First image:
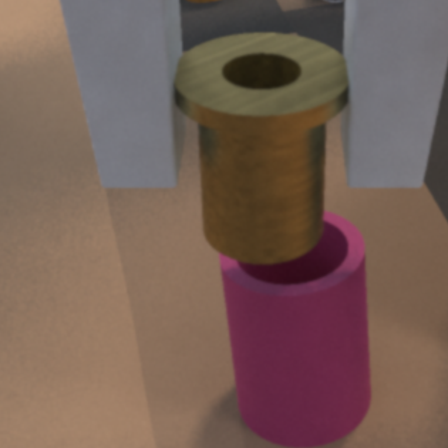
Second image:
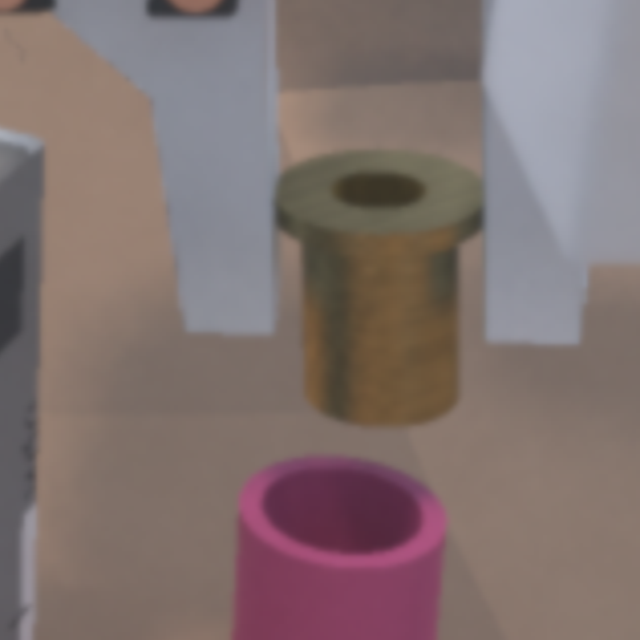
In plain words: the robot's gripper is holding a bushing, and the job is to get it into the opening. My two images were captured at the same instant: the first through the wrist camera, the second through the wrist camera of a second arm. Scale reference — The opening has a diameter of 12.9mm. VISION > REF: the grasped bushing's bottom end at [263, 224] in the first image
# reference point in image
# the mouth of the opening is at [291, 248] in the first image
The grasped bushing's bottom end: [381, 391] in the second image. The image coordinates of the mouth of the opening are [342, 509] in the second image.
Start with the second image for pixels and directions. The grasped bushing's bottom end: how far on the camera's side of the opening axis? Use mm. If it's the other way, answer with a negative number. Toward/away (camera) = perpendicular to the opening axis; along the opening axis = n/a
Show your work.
The second image: leading end at [381, 391], opening at [342, 509]
The first image: leading end at [263, 224], opening at [291, 248]
Let g be the gap along the axis, d the offset away from the second image's camera, and s the offset to the right in the second image
s ≈ 2.5 mm
In the second image it looks 9.9 mm out along the axis: 0.85 g + 0.53 d = 9.9
In the first image it looks 2.6 mm out along the axis: 0.81 g - 0.59 d + 0.03 s = 2.6
Solving: g = 7.7 mm, d = 6.3 mm
=> -6.3

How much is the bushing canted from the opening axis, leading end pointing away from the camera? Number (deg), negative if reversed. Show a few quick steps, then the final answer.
If it were straight, the bushing would be seen about 60° from end-on
It's seen about 62° from end-on
Its top leans 62 - 60 = 2° further from the camera, so its leading end points nearer to the camera
=> -2

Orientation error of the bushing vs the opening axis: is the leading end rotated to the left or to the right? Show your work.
Leading end at [381, 391]
10 mm back along its center line: [380, 280]
If it were straight, that would be at [389, 283]
The difference has a component of 9.8 px to the left
At about 12.74 px/mm, that's 9.8 / 12.74 = 0.8 mm
Its top leans asin(0.8 / 10) = 5° that way, so its leading end points to the right
=> right
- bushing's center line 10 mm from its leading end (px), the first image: [262, 142]
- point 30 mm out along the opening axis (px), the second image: [365, 178]
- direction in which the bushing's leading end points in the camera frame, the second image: [0.09, 0.95, 0.31]
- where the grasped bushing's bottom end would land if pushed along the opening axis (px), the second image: [375, 472]
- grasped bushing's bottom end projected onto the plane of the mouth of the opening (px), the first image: [269, 284]

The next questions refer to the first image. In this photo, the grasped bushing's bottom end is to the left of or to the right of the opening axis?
left

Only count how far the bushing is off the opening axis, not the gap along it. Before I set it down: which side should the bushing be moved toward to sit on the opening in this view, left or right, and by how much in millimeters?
Right, 2.8 millimeters
